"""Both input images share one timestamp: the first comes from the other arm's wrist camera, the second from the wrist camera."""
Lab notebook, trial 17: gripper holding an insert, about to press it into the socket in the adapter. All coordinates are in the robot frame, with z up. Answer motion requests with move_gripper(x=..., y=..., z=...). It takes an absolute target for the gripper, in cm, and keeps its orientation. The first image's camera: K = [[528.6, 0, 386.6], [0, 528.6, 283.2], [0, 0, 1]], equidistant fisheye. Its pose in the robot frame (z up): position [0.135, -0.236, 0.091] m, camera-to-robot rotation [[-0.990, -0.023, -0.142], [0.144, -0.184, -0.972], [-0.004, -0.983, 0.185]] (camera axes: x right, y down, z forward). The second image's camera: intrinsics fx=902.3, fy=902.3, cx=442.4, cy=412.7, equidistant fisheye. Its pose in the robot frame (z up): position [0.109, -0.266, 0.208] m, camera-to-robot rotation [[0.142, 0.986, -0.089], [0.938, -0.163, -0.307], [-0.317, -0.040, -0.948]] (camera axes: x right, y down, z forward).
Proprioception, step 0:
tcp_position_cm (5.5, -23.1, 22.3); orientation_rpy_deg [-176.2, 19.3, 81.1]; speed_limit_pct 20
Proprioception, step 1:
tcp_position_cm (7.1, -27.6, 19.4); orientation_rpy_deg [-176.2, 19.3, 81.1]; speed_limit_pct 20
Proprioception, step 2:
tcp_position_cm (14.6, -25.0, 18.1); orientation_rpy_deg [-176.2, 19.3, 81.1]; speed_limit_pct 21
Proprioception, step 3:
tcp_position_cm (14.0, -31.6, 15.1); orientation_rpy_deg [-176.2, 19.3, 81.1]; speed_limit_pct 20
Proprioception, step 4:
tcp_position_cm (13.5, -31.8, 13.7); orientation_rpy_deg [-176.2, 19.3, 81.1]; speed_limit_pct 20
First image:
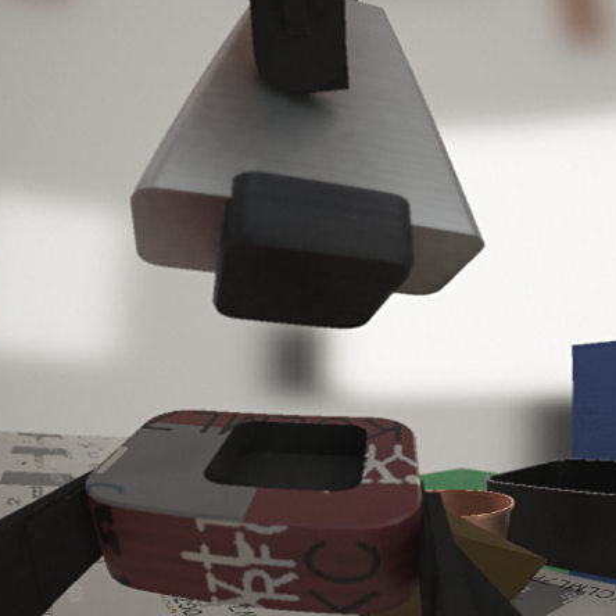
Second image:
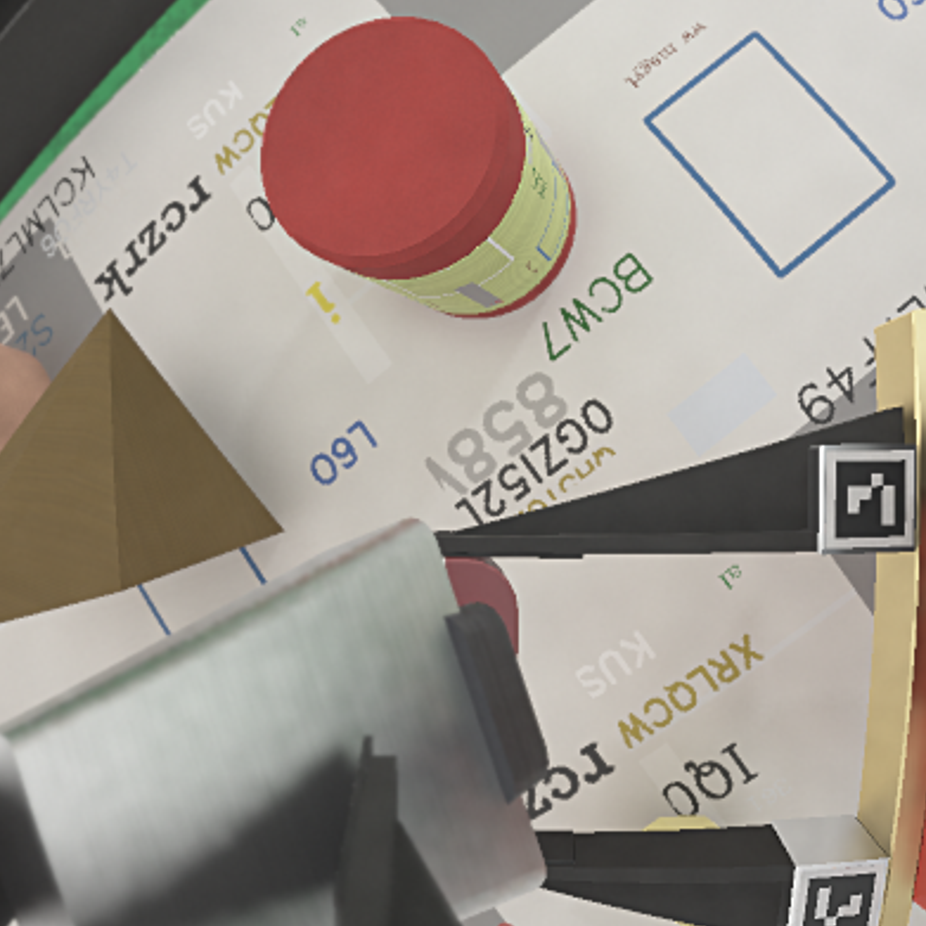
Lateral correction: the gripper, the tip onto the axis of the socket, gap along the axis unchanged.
move_gripper(x=13.8, y=-32.8, z=14.0)
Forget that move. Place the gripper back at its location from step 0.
move_gripper(x=5.5, y=-23.1, z=22.3)
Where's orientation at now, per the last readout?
[-176.2, 19.3, 81.1]
